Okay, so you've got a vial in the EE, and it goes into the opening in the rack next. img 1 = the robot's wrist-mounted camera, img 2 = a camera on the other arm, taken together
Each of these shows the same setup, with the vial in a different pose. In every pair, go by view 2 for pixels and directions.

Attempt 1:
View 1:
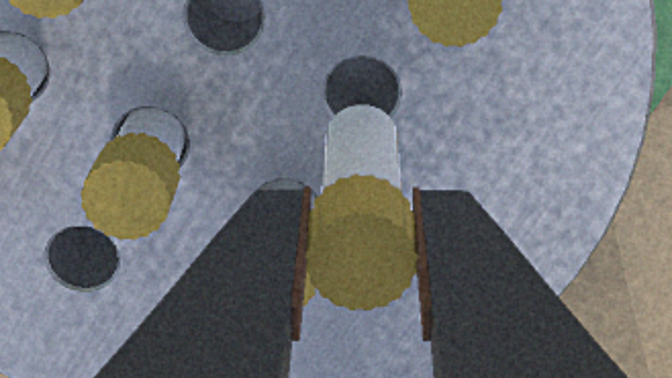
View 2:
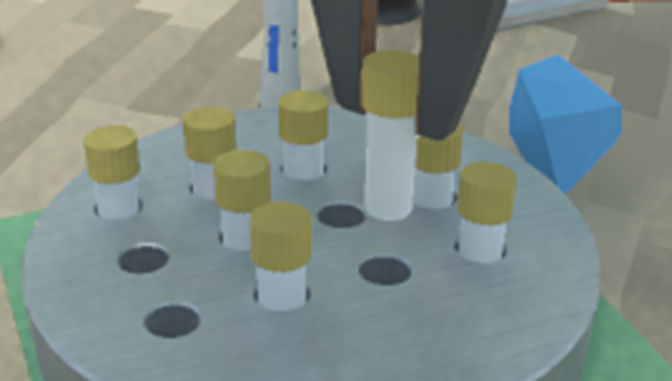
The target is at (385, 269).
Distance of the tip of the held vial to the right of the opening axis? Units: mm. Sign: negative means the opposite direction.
0
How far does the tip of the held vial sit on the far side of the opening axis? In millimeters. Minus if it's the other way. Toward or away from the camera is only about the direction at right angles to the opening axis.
0

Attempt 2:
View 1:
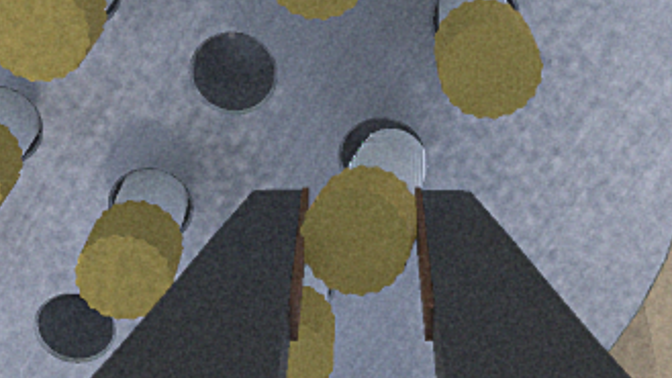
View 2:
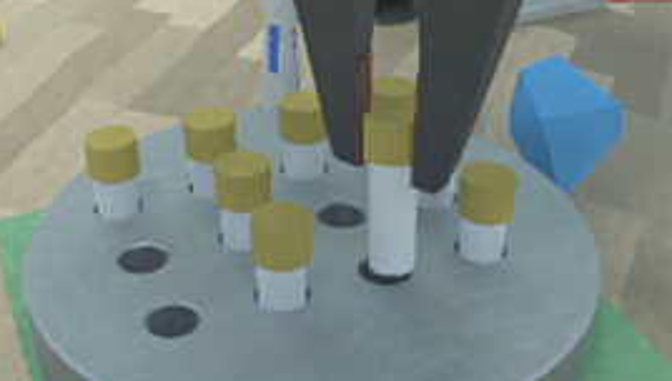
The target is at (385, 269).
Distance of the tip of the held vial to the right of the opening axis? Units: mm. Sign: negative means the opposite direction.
+1
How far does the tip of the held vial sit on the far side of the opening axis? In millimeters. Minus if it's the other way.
-1

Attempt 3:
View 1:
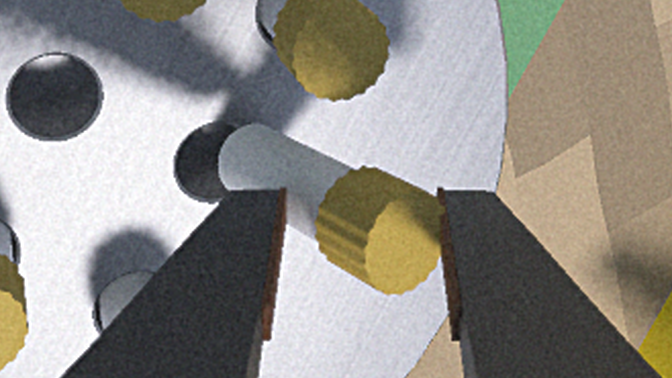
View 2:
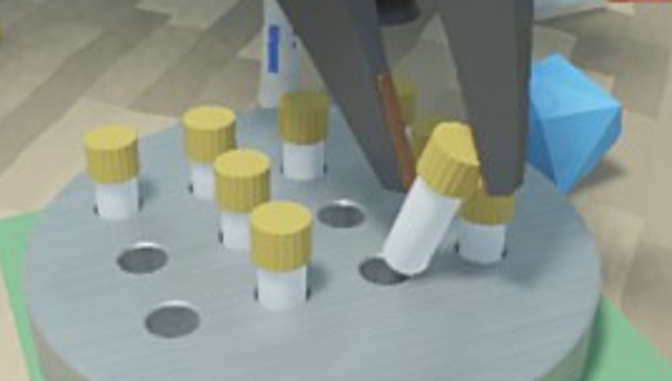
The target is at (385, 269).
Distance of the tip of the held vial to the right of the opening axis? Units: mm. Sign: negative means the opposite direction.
+4
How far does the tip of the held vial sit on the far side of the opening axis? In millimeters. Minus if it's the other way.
0

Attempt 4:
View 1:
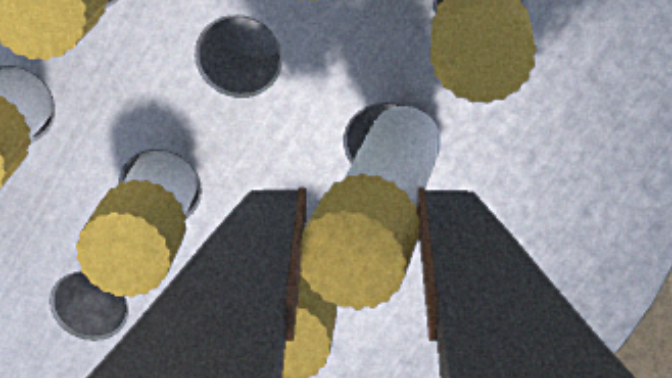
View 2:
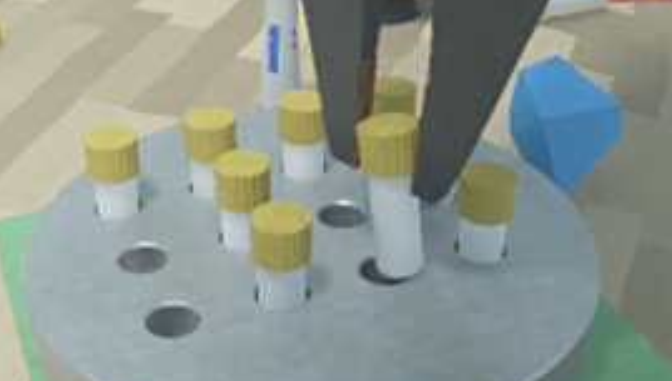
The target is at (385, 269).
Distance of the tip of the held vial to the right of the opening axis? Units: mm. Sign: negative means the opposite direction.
+4
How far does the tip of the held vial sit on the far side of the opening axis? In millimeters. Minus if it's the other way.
0

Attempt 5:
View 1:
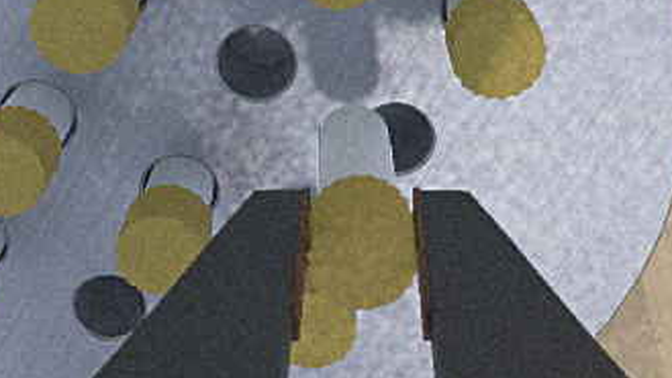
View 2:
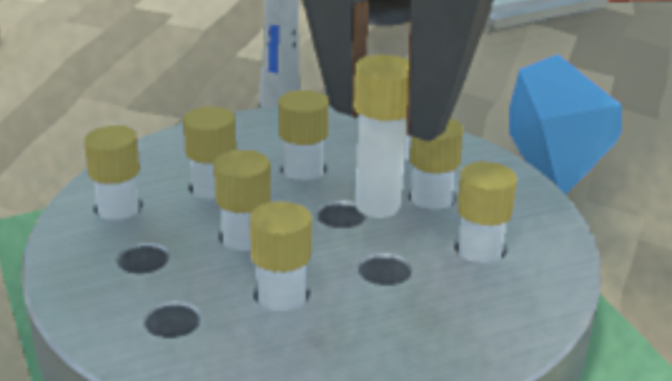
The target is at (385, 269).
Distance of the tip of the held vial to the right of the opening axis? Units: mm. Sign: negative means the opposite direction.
-3
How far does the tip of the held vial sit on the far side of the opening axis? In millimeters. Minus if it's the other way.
+9

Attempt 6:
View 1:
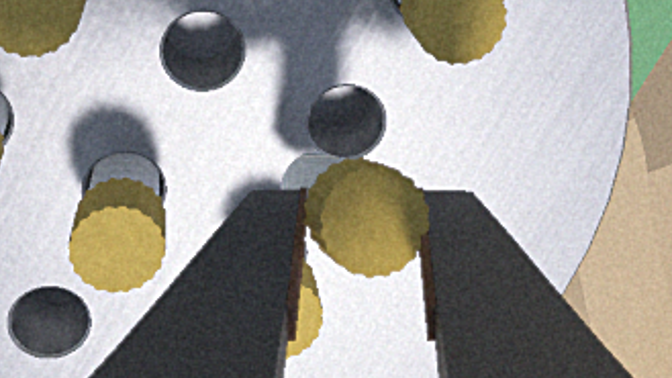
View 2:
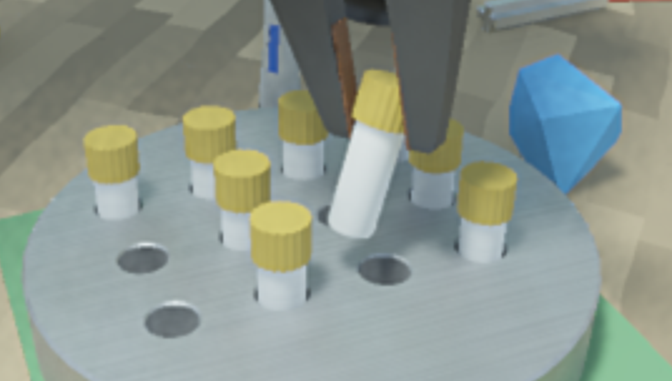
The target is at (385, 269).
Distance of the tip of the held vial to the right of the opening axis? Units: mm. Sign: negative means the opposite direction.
-9
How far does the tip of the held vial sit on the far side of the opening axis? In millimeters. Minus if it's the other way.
-1
